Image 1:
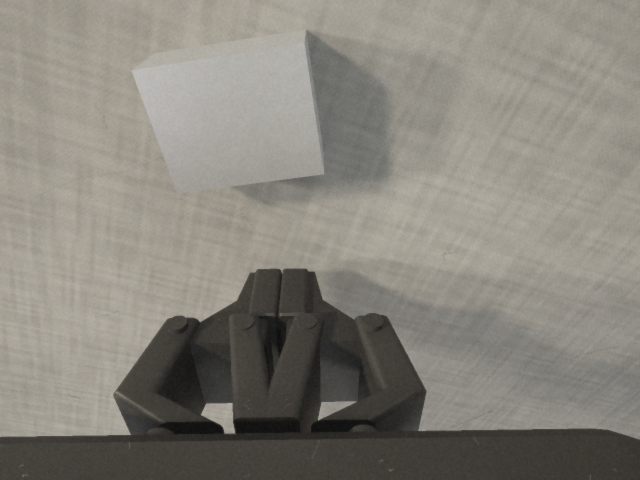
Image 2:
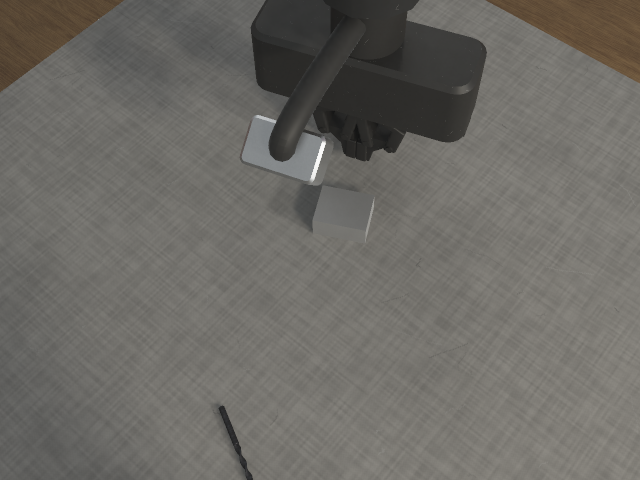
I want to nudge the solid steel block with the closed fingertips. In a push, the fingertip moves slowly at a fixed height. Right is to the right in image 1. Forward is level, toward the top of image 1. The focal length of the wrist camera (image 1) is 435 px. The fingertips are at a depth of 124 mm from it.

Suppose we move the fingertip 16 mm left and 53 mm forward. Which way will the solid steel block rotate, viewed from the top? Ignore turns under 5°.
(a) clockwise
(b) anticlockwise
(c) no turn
a

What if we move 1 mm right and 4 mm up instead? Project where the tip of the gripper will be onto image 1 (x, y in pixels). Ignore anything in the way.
(288, 313)

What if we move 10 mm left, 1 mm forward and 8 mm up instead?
(245, 317)

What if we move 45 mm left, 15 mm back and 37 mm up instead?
(88, 458)

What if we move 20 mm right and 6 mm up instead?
(356, 317)

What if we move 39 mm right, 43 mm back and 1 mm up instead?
(404, 397)

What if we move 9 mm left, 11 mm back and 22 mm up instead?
(246, 392)

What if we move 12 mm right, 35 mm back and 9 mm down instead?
(325, 358)
